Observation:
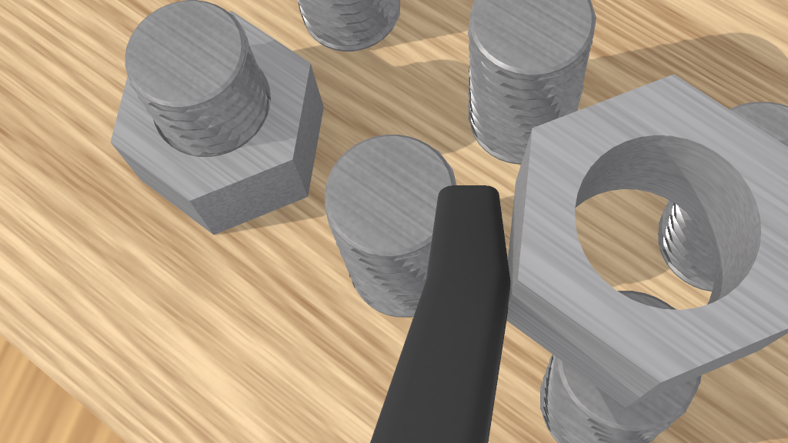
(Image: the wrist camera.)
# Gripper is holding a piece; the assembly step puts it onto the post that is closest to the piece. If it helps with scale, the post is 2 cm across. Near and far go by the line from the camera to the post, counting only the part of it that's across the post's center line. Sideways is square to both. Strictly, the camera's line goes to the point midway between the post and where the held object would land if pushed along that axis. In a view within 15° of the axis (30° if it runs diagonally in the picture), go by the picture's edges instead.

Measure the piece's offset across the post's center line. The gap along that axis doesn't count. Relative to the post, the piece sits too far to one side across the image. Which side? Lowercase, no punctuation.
left
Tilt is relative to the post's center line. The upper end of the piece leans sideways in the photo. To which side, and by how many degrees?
Right, 4°
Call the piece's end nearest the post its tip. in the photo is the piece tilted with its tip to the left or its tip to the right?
left
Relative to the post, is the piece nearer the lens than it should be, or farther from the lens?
Farther
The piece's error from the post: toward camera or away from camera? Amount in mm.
Away from camera, 8.3 mm.
